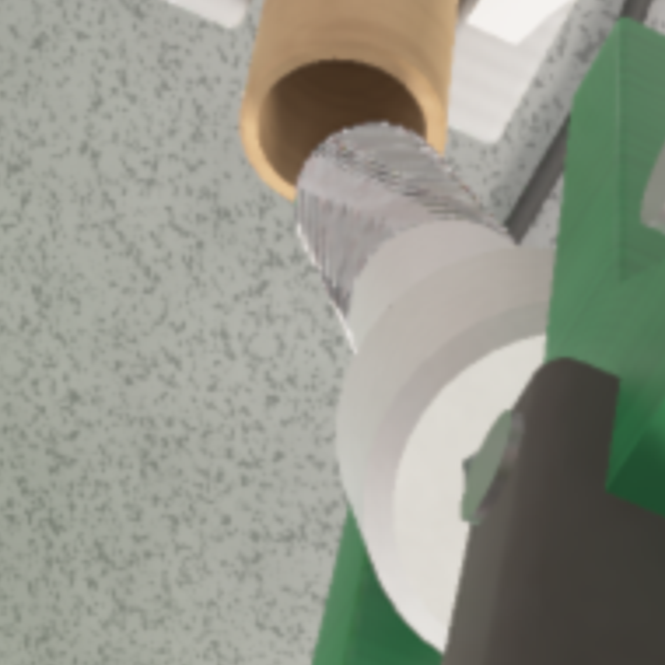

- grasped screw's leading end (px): (373, 201)
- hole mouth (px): (342, 132)
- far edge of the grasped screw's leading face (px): (368, 279)
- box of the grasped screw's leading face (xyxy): [294, 123, 452, 279]
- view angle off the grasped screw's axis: 14°
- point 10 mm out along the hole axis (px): (330, 208)
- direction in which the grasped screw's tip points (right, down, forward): [-0.17, -0.22, 0.96]
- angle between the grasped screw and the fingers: 26°
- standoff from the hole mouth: 6.8 mm
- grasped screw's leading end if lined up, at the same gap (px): (334, 183)
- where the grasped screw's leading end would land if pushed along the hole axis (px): (380, 150)

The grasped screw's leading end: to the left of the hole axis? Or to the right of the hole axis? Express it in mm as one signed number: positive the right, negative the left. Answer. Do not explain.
3.0

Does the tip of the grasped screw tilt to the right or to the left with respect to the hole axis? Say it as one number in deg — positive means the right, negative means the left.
-9

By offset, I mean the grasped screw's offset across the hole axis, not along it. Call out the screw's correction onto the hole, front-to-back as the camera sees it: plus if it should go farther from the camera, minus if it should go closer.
-1.1 mm

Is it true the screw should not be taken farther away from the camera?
Yes

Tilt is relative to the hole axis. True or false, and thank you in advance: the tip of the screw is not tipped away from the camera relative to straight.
False

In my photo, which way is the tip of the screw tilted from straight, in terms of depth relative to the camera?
Away from the camera
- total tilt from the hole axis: 25°
